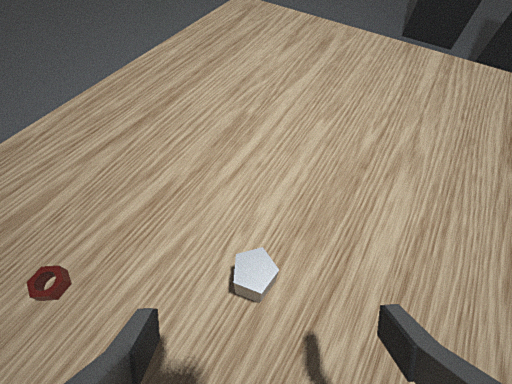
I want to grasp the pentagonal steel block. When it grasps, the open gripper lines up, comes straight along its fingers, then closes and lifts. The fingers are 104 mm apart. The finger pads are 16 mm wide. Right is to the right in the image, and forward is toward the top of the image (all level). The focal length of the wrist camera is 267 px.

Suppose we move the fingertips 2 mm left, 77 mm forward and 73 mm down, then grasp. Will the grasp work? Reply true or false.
false

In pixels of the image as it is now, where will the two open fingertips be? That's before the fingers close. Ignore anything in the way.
[199, 237] and [319, 235]

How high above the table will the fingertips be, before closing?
33 mm
